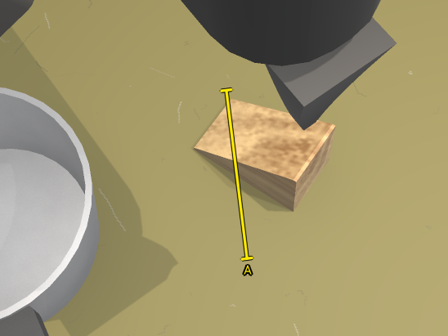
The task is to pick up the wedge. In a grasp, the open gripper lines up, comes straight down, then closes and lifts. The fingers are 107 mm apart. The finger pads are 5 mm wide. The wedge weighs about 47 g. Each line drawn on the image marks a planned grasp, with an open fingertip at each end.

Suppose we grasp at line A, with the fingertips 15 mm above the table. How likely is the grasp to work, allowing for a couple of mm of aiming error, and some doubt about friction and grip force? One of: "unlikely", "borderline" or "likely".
unlikely
